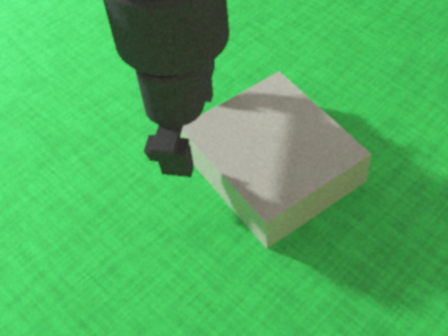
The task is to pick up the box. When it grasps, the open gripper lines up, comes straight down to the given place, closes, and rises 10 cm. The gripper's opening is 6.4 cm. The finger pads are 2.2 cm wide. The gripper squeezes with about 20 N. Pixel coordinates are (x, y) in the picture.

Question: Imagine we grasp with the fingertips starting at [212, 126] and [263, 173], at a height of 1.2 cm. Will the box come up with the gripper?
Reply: No.
